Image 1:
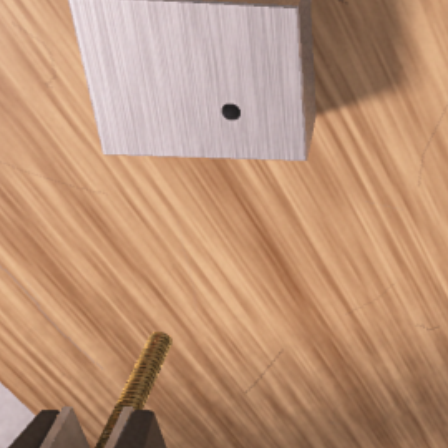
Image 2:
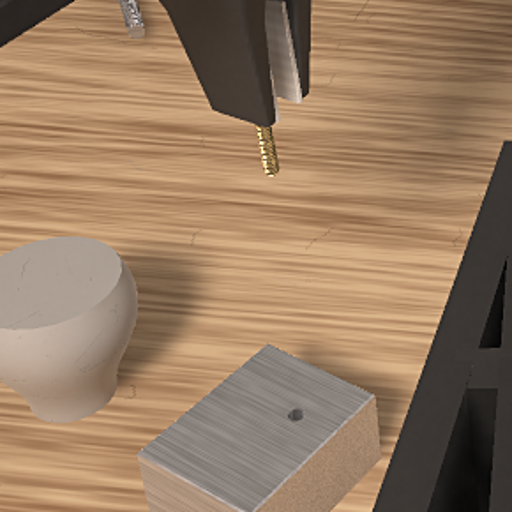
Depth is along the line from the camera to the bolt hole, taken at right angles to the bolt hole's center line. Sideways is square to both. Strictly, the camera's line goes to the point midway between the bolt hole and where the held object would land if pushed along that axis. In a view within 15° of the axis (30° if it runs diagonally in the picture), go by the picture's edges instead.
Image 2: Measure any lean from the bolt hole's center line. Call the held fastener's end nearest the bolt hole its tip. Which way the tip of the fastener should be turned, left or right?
It should be turned to the left.

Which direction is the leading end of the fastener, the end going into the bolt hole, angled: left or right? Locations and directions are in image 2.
right

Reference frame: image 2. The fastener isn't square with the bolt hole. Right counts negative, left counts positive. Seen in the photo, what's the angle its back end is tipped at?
3°

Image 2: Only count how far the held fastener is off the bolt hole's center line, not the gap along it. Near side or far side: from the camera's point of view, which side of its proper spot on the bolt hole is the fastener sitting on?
Far side

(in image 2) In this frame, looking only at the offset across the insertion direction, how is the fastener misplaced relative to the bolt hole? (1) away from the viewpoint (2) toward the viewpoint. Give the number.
1

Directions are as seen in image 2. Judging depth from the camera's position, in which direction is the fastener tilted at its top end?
Toward the camera's position

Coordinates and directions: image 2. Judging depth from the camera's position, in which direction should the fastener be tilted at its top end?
Away from the camera's position

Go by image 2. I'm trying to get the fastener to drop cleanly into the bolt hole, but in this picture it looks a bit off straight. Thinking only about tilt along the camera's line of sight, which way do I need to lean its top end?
Away from the camera

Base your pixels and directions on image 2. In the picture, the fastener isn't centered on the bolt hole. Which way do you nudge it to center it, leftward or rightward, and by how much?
Leftward, 1.7 mm

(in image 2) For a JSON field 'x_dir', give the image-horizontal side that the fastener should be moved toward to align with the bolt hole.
left
